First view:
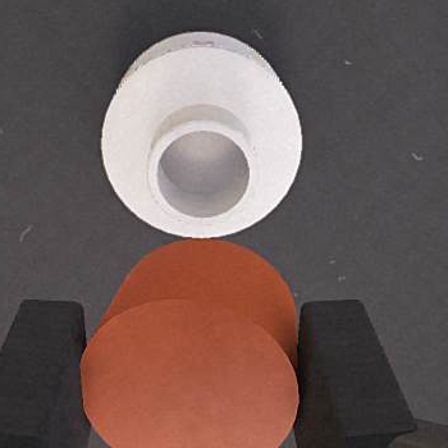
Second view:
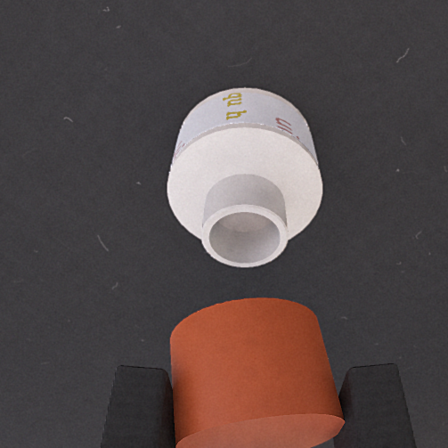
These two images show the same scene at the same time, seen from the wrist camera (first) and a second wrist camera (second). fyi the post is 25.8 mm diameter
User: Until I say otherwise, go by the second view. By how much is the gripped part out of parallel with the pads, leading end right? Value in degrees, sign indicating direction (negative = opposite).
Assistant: -8

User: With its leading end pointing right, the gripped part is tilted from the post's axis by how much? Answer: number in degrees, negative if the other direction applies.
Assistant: -8

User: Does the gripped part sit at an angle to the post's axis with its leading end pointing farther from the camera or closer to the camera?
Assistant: closer

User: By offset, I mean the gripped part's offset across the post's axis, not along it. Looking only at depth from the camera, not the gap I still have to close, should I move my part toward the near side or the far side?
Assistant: Toward the far side.

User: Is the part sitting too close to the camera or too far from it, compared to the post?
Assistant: Too close
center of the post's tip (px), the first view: (203, 175)
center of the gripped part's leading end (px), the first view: (205, 321)
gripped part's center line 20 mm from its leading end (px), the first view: (189, 383)
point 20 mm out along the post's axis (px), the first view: (204, 210)
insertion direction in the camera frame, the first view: [0.00, -0.22, 0.98]
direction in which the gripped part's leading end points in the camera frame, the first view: [0.13, -0.13, 0.98]
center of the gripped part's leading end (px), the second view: (244, 337)
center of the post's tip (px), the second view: (244, 239)
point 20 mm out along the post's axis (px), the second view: (244, 290)
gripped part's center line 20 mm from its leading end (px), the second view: (258, 424)
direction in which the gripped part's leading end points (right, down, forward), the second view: [-0.13, -0.57, 0.81]
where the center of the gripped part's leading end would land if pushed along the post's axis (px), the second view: (245, 209)
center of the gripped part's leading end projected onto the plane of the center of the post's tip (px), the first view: (202, 221)
